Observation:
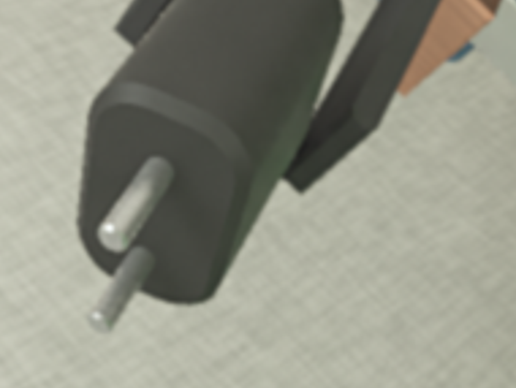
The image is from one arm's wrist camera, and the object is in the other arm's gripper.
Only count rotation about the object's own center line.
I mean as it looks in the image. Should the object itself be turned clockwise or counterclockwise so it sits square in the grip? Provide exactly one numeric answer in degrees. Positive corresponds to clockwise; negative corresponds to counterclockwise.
22
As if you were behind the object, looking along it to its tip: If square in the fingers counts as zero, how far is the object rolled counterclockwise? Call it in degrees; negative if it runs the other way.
-22
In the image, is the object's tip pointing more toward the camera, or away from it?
Toward
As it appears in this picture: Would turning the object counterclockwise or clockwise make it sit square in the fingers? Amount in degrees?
22° clockwise
